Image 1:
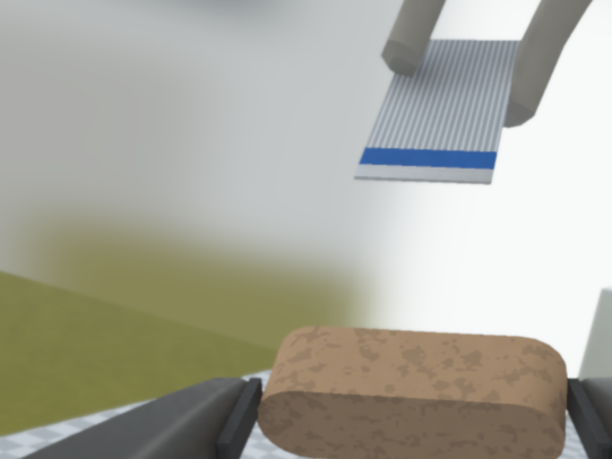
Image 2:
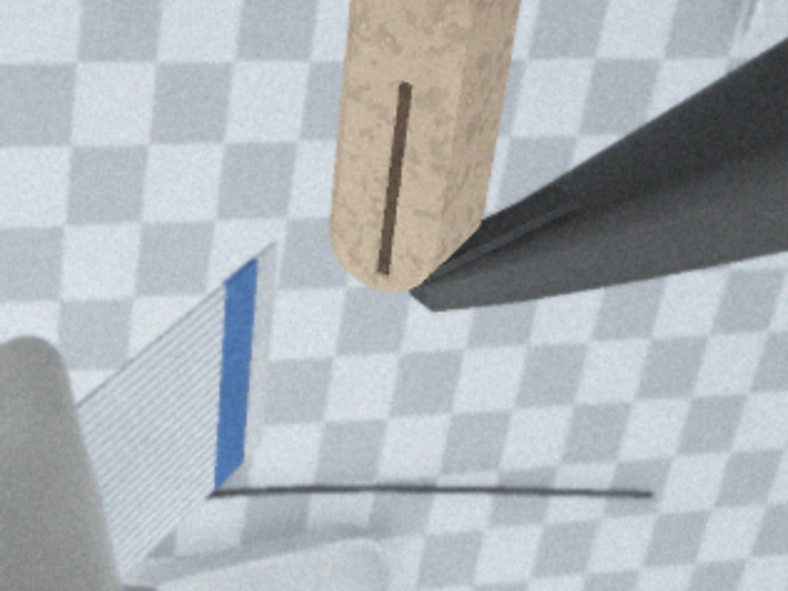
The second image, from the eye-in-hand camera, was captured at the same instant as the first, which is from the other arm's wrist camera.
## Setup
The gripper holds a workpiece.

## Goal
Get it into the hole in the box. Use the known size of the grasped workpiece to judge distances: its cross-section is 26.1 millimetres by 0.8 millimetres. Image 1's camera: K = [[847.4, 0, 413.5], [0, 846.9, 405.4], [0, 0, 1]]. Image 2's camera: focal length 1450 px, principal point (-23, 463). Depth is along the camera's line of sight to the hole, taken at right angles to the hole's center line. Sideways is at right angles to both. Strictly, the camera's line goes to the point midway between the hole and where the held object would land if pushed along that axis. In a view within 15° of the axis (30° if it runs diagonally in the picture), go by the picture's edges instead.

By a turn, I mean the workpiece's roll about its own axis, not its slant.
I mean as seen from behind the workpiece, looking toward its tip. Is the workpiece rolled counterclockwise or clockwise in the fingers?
Clockwise

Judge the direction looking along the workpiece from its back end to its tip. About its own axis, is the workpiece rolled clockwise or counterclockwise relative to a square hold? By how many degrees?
28° clockwise

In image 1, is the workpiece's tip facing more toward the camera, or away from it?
Toward

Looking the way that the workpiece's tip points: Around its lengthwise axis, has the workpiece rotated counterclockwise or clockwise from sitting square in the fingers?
Clockwise
